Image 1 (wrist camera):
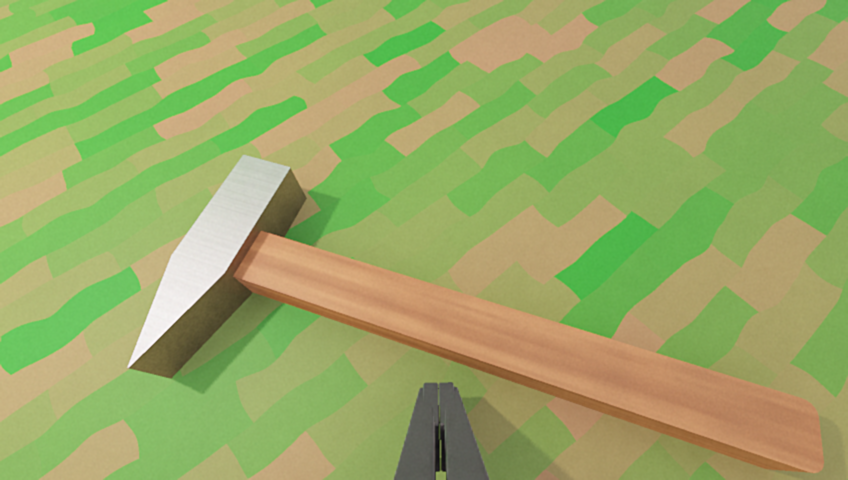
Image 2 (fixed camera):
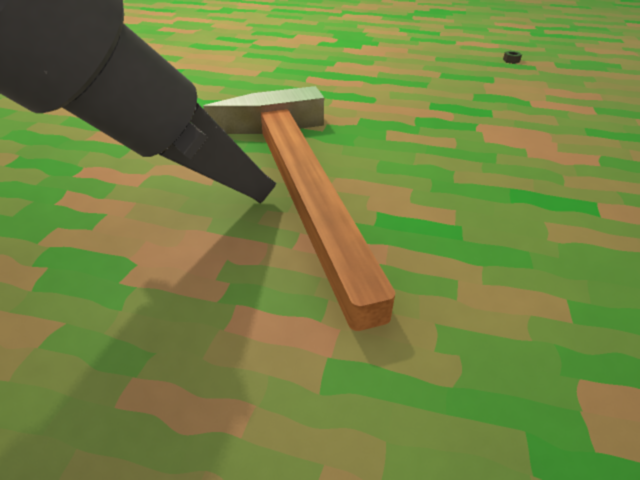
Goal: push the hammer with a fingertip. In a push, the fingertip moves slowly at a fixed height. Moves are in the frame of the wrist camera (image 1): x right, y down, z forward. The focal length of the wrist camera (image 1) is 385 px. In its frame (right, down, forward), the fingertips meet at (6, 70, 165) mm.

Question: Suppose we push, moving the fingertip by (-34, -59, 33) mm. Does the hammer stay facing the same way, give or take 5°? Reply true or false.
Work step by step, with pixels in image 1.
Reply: The push goes from (438, 403) to (369, 262).
In image 1, it goes mostly up.
The center of mass is at (262, 255). Projected to the push's height, it's at (265, 258).
The push's line passes right of the center of mass.
Pushing up, right of the center of mass, turns it counterclockwise.
Answer: false
